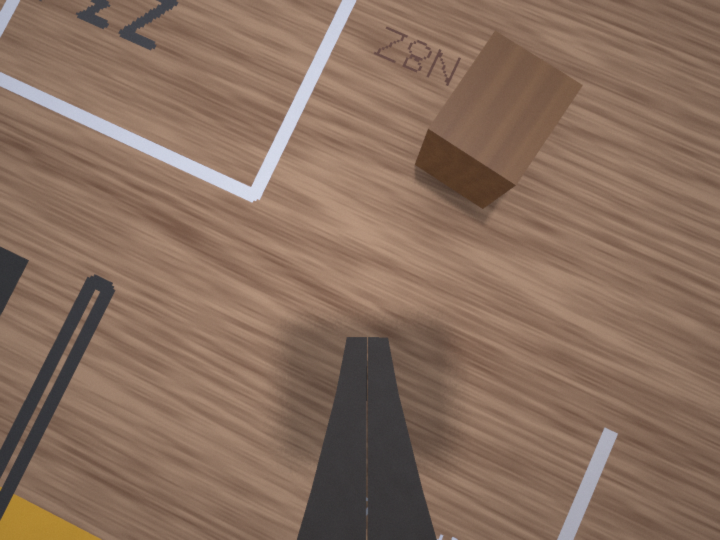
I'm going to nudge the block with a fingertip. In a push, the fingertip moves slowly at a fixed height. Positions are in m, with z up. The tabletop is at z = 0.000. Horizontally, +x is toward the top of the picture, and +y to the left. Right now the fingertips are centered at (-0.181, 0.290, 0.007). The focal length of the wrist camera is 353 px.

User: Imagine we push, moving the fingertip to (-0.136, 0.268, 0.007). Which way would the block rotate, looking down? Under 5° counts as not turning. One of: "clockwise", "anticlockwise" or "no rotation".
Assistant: no rotation
